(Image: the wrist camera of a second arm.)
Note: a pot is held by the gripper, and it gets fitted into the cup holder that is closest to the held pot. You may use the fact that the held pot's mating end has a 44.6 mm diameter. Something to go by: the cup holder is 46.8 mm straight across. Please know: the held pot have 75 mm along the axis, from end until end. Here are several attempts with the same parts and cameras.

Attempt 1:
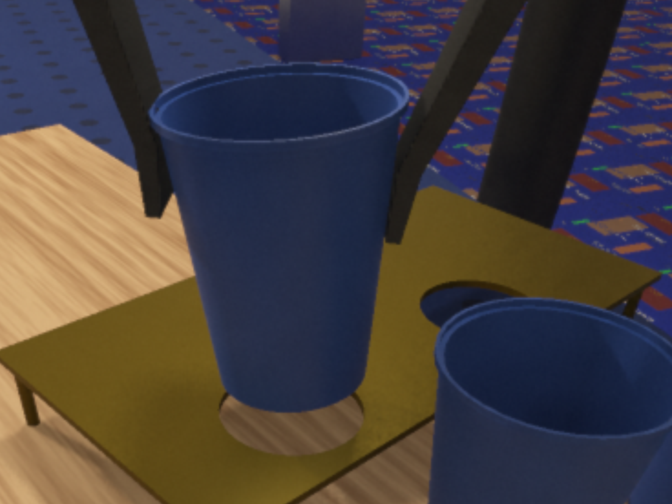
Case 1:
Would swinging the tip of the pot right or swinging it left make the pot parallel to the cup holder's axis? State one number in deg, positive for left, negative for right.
+4.5
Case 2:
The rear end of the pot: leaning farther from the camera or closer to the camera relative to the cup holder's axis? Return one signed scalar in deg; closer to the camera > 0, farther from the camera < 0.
-0.1
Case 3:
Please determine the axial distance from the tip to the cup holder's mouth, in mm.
15.1 mm

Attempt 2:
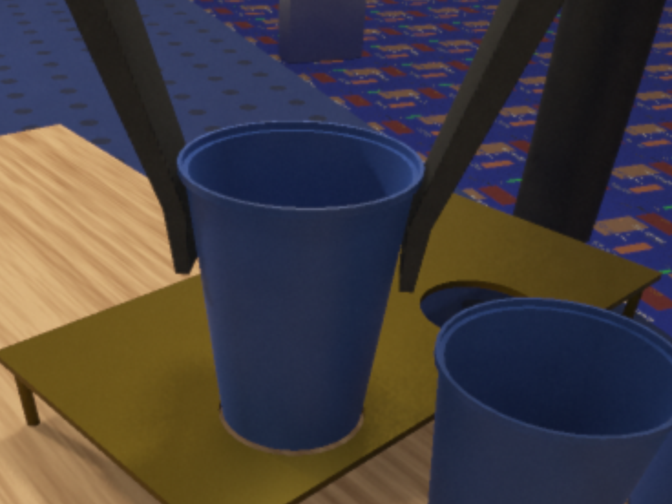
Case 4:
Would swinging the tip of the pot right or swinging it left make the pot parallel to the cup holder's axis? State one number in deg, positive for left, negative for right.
0.0
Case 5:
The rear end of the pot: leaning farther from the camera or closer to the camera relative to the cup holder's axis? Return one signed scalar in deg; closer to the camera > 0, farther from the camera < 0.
0.0
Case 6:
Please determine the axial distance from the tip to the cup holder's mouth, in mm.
0.9 mm

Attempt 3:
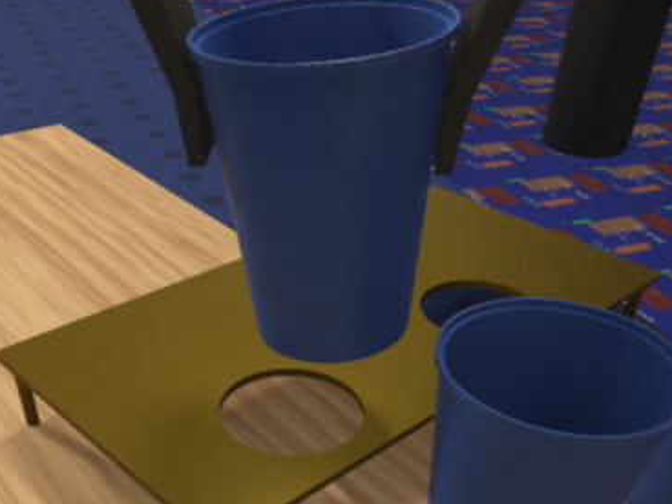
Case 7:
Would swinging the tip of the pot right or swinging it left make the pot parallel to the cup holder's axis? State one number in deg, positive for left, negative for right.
+5.8
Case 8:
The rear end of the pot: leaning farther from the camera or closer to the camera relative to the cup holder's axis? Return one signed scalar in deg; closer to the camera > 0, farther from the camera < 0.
+1.1
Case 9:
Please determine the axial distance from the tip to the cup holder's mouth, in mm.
29.9 mm

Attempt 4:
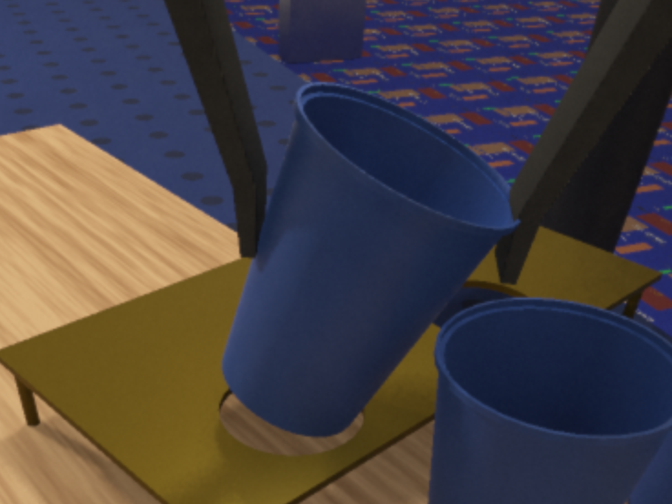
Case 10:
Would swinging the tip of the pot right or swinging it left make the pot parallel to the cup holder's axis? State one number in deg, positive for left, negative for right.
-21.7
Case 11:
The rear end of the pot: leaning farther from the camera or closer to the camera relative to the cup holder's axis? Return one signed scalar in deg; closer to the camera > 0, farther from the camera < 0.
+2.3
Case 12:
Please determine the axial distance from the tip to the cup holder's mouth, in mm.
10.8 mm

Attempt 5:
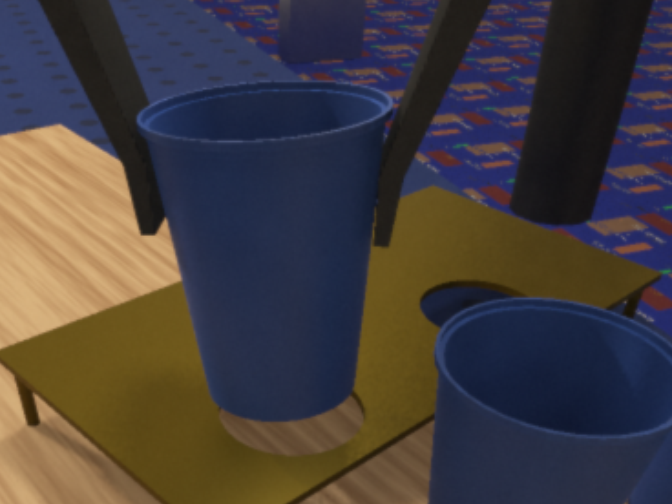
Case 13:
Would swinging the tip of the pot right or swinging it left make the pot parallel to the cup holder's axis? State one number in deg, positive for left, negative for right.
+4.4
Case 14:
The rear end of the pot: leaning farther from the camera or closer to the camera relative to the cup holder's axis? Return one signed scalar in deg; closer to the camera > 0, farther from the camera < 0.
-3.9
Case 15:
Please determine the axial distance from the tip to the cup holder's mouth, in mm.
12.8 mm
